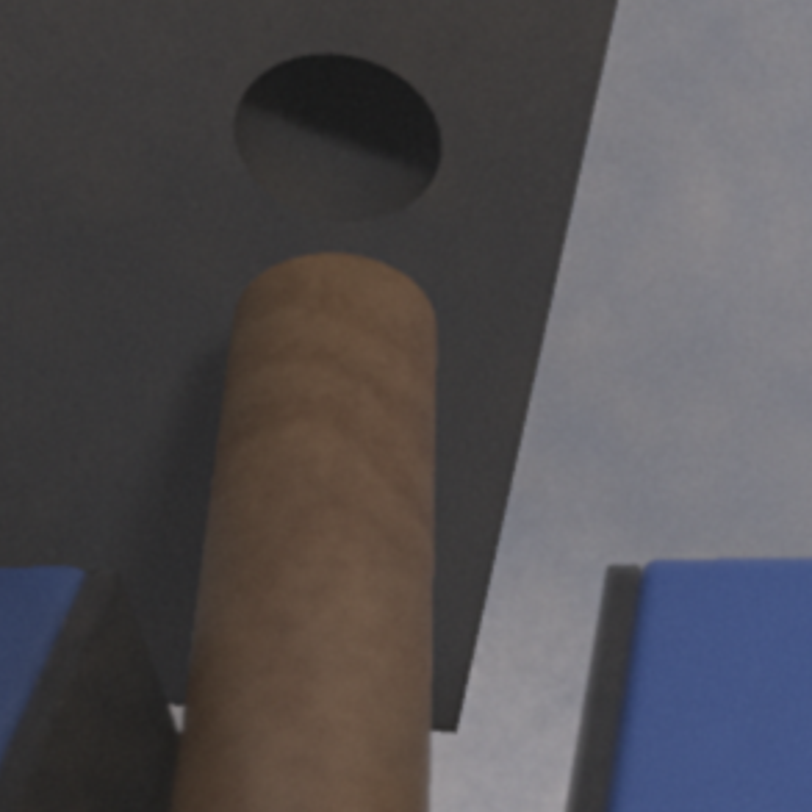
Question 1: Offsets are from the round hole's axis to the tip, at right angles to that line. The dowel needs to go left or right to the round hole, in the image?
Left
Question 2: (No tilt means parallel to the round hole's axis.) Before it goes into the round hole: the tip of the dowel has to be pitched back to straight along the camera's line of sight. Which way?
Away from the lens
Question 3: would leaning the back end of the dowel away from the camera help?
no
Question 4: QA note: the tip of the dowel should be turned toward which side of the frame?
Right
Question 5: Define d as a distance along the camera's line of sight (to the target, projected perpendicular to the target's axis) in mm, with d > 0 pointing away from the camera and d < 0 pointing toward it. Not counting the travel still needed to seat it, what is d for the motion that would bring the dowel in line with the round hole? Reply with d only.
-4.4
